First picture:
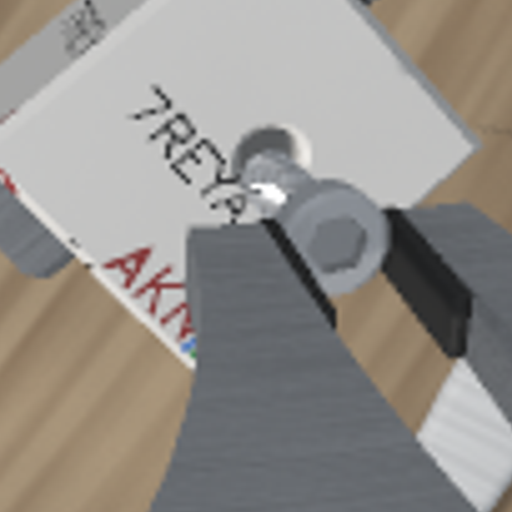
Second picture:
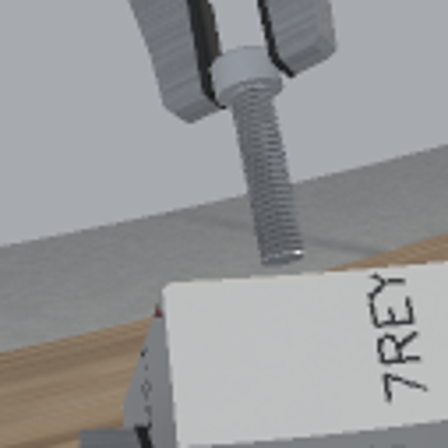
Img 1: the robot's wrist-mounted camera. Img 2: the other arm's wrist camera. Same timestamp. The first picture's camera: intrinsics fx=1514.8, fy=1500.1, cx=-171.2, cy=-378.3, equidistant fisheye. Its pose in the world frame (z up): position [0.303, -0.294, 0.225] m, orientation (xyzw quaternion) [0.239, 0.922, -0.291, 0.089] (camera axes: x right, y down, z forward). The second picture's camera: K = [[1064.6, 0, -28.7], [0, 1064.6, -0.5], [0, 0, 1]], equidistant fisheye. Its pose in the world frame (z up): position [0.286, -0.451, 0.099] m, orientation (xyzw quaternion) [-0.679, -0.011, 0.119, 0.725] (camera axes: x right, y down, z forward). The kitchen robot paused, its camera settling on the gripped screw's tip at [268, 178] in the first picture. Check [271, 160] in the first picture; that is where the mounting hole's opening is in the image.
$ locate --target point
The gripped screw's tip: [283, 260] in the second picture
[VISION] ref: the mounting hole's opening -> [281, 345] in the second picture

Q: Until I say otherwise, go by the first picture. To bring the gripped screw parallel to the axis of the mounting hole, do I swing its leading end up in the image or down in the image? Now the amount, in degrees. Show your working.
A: Leading end at [268, 178]
20 mm back along its center line: [314, 222]
If it were straight, that would be at [324, 258]
The difference has a component of 36.0 px up in the image
At about 10.18 px/mm, that's 36.0 / 10.18 = 3.5 mm
Its back end leans asin(3.5 / 20) = 10° that way, so its leading end points down in the image
=> 10° up
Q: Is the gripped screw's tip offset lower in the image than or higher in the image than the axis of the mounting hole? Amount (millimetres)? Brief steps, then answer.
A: Leading end at [268, 178], mounting hole at [271, 160]
Gap along the axis ≈ 10.1 mm
Pushed straight in, it lands at [244, 144]
Its miss has a component of 18.1 px up in the image
Scale that way ≈ 8.59 px/mm
Offset = 18.1 / 8.59 = 2.1 mm
=> 2.1 mm higher
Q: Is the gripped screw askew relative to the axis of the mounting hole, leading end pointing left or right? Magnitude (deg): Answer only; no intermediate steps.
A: 3° right
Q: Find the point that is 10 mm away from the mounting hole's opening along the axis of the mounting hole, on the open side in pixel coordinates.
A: [295, 194]
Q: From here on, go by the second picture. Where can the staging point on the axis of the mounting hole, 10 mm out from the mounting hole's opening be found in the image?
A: [270, 273]
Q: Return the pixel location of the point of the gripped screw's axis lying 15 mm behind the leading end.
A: [262, 151]
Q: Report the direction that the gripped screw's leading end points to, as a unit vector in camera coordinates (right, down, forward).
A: [0.09, 0.87, -0.49]
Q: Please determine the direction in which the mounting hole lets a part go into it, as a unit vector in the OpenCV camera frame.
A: [0.01, 0.78, -0.63]
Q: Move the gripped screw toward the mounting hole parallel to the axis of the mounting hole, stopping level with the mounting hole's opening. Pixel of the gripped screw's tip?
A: [295, 334]
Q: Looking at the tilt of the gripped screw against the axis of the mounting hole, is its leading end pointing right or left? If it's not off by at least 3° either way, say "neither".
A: neither
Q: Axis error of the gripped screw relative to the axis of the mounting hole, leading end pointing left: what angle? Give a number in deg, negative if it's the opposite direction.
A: -1
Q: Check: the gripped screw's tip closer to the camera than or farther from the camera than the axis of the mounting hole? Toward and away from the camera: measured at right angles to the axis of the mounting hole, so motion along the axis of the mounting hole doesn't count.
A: Closer
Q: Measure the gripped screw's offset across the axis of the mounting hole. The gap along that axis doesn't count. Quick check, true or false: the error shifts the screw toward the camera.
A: True
